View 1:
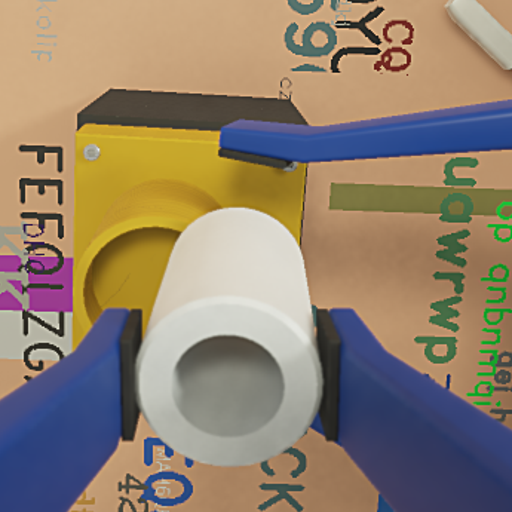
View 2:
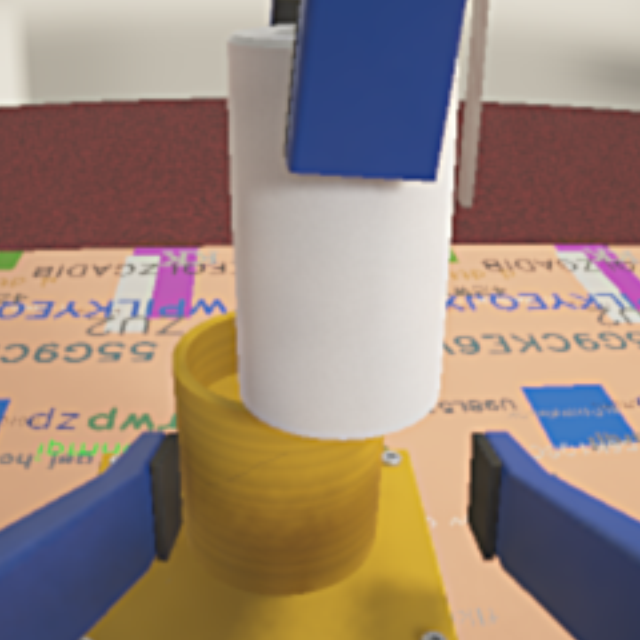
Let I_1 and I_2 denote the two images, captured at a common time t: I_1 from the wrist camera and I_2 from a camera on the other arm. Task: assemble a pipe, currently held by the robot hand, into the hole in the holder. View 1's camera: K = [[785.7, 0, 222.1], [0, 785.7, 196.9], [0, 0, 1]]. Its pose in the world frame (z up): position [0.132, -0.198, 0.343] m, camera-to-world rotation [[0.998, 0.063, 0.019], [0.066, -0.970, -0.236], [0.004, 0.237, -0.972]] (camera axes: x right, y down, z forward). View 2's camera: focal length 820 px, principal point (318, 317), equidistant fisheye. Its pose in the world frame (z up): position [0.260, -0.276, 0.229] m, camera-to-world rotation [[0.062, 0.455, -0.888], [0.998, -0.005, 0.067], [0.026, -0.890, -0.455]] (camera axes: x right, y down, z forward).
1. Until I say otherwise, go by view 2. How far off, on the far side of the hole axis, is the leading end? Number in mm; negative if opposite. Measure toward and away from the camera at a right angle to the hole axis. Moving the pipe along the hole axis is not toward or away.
-20.0

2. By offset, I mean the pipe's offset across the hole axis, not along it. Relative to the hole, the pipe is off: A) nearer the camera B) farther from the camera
A

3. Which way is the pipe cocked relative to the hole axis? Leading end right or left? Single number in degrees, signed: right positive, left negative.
1

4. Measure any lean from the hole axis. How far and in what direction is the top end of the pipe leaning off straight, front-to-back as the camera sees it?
3° away from the camera

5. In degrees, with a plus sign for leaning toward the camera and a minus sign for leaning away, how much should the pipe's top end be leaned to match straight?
+3°

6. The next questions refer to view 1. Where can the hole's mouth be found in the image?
(154, 295)

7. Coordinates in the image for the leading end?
(236, 272)

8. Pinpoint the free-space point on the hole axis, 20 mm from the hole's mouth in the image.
(148, 325)

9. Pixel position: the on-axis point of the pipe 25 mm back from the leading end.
(233, 311)

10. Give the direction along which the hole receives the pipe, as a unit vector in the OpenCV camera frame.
[0.00, -0.24, 0.97]

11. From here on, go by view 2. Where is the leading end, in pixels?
(339, 385)

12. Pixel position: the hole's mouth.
(281, 354)

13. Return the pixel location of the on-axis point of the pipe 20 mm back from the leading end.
(340, 276)

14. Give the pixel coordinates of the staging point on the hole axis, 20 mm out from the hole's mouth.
(281, 260)

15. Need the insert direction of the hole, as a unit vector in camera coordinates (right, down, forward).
[-0.03, 0.89, 0.45]

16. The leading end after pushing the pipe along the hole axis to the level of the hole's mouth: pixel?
(338, 411)

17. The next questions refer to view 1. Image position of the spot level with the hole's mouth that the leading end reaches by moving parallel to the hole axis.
(235, 265)

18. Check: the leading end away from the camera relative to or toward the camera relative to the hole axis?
toward

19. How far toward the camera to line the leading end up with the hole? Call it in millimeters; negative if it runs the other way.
-10.1
